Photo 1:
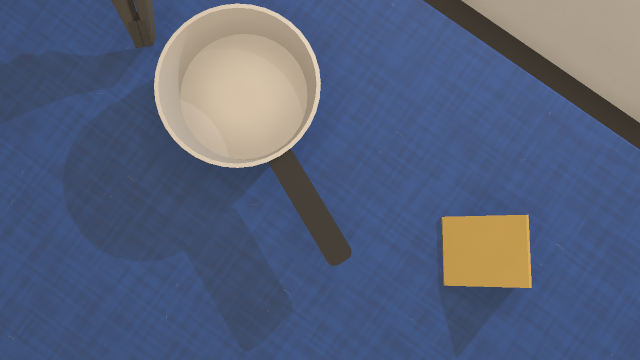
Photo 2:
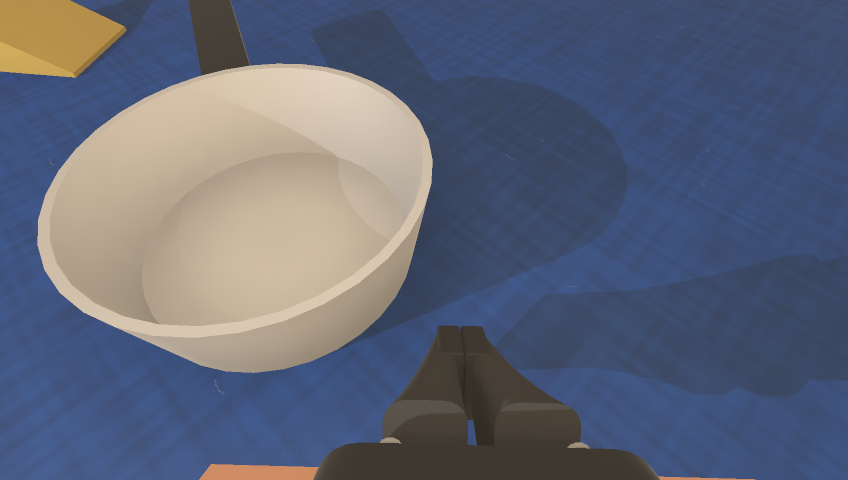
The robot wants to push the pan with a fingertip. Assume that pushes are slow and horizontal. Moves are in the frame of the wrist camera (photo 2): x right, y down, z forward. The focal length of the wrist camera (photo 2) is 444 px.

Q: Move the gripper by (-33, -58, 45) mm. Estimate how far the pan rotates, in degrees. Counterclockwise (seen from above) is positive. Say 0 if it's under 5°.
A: 21

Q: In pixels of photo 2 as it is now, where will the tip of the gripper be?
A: (378, 198)

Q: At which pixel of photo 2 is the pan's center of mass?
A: (266, 207)

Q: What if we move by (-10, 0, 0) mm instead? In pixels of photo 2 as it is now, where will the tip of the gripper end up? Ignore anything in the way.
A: (430, 354)

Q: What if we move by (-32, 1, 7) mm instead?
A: (369, 352)

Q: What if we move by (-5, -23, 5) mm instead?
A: (443, 285)
